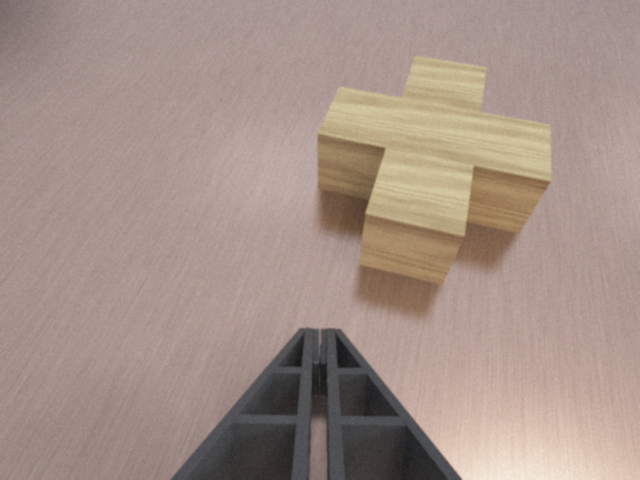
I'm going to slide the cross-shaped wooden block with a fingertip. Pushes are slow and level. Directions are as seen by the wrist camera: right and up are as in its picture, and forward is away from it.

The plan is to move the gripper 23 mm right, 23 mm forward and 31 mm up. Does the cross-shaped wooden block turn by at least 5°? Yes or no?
No
